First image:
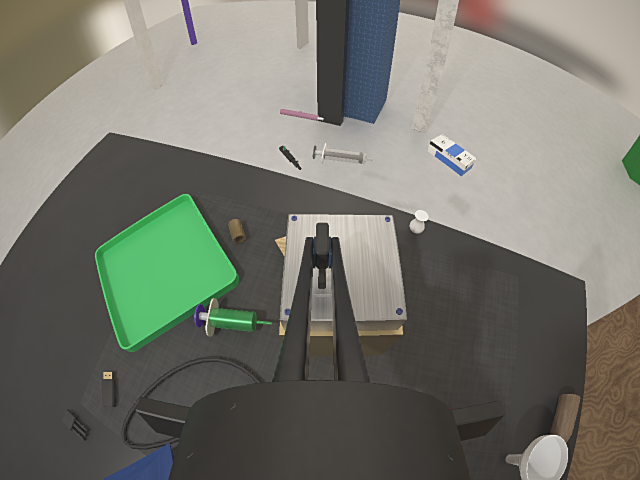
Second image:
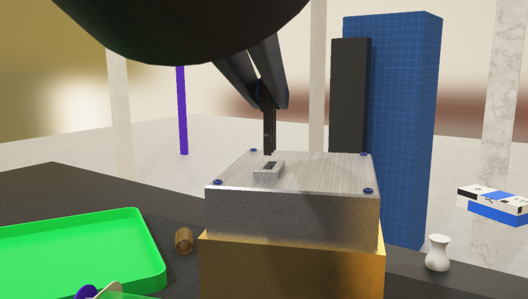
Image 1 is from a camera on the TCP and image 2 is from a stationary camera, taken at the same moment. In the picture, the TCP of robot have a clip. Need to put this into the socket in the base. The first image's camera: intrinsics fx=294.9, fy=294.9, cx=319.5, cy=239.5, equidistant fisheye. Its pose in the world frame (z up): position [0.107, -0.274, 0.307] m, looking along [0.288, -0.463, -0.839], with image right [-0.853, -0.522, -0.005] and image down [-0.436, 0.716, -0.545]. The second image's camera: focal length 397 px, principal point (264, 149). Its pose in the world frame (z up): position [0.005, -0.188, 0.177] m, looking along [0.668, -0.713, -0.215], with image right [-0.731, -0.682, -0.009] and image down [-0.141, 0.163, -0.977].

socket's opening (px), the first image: (322, 276)
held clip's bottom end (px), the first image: (322, 271)
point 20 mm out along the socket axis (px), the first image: (322, 263)
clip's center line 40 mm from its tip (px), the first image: (322, 239)
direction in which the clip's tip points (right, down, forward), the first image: [0.00, 0.54, 0.84]
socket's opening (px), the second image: (270, 165)
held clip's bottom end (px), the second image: (270, 152)
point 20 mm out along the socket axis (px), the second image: (269, 130)
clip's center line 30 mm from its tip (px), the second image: (269, 99)
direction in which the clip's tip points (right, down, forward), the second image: [0.01, 0.98, 0.22]
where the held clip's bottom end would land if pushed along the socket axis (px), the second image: (270, 165)
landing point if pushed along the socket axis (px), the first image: (322, 276)
